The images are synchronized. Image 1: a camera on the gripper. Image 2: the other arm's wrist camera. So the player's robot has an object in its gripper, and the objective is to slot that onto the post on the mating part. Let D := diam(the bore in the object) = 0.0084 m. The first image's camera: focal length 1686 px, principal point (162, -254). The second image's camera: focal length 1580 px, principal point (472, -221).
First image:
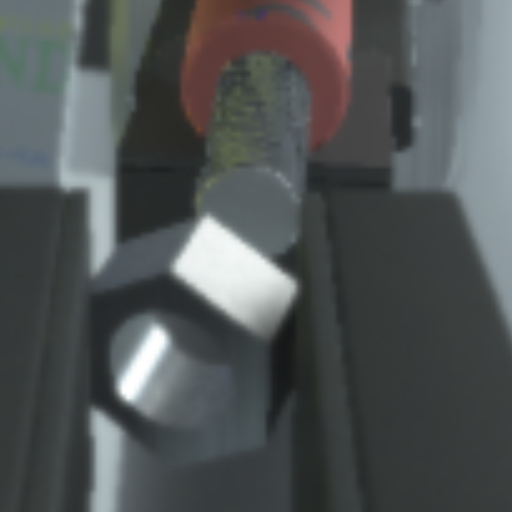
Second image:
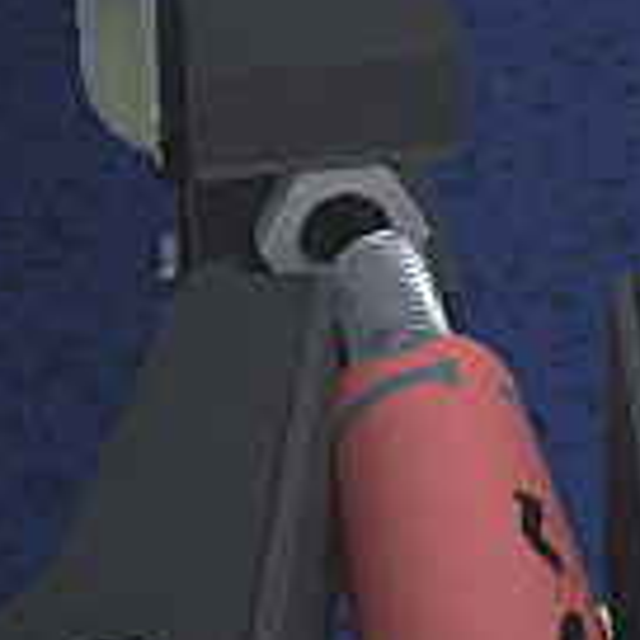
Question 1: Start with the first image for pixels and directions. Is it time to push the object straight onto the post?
Not yet. Swing the object's tail end 14° right, pivoting on its leading end. Move the object 2 mm right and 2 mm to the near side. Then guide it straight on.
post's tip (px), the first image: (247, 216)
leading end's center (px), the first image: (206, 310)
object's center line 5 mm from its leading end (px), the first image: (181, 354)
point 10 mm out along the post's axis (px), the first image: (237, 301)
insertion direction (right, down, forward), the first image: [0.12, -0.29, 0.95]
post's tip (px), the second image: (380, 274)
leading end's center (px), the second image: (346, 242)
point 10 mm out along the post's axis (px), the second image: (363, 211)
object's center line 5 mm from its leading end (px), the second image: (340, 225)
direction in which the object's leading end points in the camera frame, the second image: [0.19, 0.00, -0.98]
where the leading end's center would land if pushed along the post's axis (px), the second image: (360, 300)
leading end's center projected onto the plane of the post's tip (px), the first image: (218, 235)
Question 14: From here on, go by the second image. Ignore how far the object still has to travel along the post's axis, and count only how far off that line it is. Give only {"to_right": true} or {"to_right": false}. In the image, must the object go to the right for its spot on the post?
{"to_right": true}
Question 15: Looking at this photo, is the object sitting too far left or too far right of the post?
It's sitting too far left.
